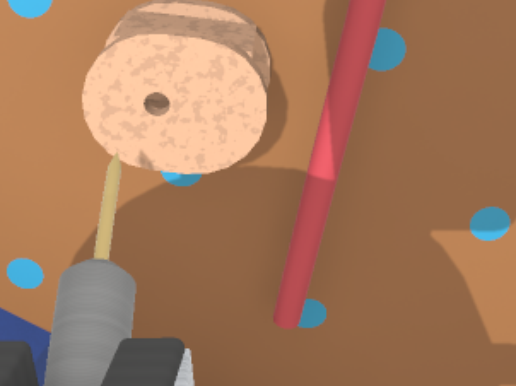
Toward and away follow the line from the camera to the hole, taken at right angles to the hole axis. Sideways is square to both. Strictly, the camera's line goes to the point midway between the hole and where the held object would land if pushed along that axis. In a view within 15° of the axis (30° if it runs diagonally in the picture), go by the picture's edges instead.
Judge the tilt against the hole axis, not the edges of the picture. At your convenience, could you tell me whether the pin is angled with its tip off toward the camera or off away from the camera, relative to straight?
Toward
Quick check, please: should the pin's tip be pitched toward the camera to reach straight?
No
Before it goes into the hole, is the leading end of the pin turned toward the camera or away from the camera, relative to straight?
toward
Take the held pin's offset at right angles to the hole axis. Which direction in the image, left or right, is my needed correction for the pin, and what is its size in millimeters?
Right, 2.8 mm
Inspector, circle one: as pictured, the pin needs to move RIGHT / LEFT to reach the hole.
Right
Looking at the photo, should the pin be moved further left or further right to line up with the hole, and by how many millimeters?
Further right, 2.8 mm
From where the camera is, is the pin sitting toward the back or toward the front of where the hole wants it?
back
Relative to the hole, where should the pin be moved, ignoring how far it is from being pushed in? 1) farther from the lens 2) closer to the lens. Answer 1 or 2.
2
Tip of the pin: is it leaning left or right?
Left.
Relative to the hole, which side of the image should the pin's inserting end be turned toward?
Right
